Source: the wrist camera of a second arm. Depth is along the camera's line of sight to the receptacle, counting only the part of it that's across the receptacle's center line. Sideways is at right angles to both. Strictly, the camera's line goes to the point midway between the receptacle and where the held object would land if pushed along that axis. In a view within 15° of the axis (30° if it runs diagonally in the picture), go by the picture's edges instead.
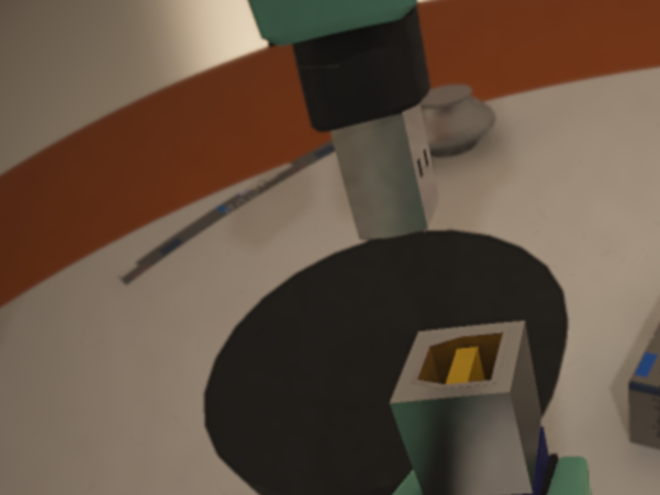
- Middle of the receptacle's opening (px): (460, 359)
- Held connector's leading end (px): (399, 223)
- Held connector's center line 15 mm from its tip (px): (367, 81)
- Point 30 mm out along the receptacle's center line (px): (398, 55)
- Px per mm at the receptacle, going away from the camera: 5.3
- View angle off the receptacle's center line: 58.2°
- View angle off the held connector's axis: 71.9°
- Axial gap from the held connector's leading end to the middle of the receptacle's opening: 12 mm
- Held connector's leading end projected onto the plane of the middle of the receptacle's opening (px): (424, 324)
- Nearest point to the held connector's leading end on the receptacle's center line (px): (434, 248)
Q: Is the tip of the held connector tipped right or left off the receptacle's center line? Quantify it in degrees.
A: Right, 1.2°
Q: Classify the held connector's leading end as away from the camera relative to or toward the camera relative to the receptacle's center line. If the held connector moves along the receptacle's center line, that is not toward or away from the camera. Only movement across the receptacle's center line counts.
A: Away
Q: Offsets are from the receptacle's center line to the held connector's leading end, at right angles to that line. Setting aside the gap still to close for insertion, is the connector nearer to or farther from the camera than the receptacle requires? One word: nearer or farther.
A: farther
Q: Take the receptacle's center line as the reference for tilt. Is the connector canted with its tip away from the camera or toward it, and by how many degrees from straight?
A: Tip toward the camera, 1.8°
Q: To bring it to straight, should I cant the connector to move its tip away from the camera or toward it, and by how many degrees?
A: Tip away from the camera, 1.8°
